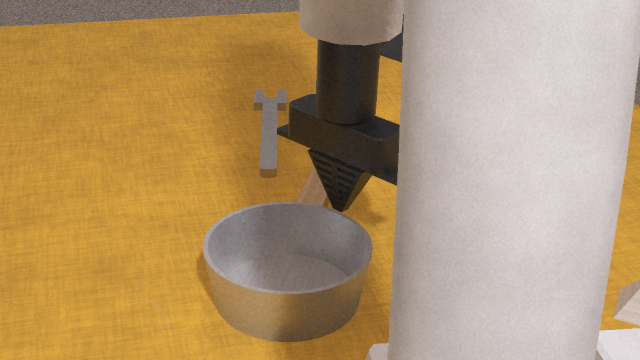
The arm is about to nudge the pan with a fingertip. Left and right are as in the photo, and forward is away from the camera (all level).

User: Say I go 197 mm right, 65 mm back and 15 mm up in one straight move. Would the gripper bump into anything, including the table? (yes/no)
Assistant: no
